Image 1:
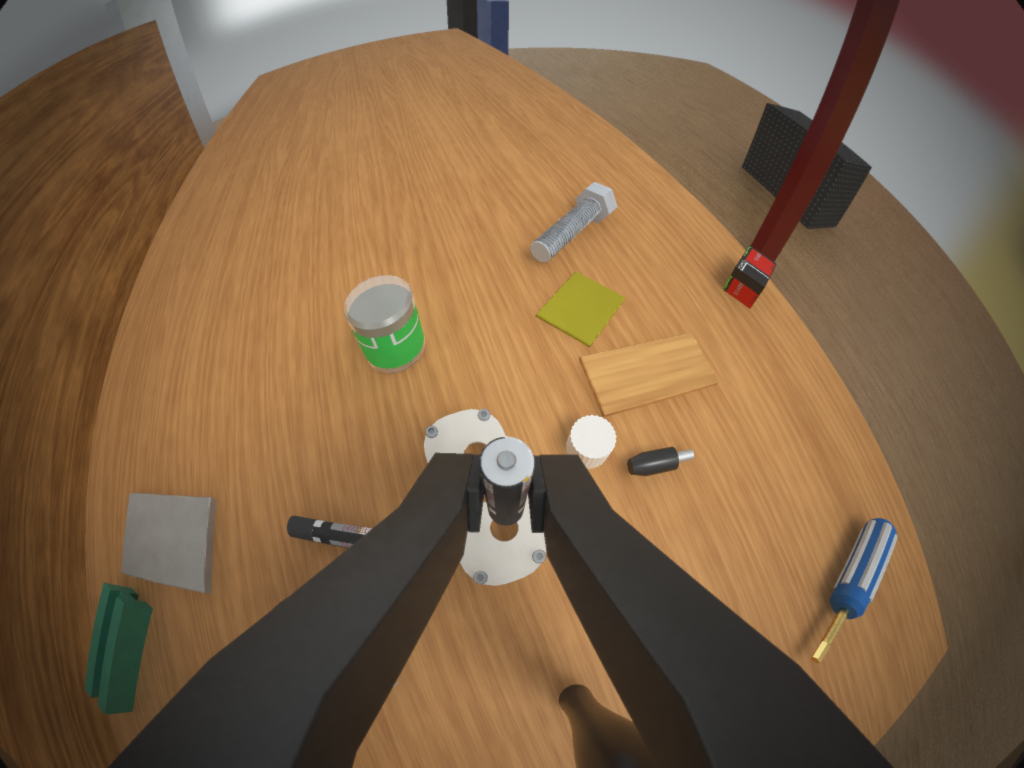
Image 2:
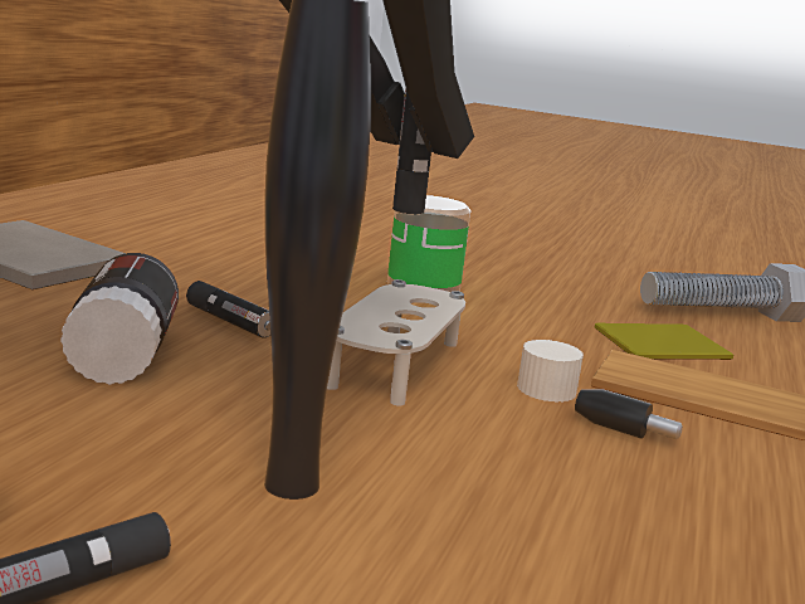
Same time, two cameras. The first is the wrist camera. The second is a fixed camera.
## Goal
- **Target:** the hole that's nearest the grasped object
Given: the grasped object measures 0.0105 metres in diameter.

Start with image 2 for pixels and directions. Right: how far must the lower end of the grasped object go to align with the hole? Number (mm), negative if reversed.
-0.1
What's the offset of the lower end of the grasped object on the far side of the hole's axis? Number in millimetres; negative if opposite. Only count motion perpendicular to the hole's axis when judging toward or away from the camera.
-0.8
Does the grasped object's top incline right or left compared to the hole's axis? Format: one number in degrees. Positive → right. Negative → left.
0
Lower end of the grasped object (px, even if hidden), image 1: (505, 508)
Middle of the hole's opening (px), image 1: (504, 527)
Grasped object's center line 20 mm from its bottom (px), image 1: (506, 492)
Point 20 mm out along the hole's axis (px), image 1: (504, 518)
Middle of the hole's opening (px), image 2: (395, 327)
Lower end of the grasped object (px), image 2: (408, 211)
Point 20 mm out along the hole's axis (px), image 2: (401, 271)
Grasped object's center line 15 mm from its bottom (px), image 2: (413, 165)
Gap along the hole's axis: 40.8 mm
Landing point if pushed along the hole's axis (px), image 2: (395, 328)
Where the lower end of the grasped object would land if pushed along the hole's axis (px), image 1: (505, 529)
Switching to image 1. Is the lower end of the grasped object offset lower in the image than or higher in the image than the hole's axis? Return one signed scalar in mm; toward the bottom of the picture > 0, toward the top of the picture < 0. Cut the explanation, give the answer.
0.6
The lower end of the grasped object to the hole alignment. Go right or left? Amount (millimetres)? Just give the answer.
0.5 mm left
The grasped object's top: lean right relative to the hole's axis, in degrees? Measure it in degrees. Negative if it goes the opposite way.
0
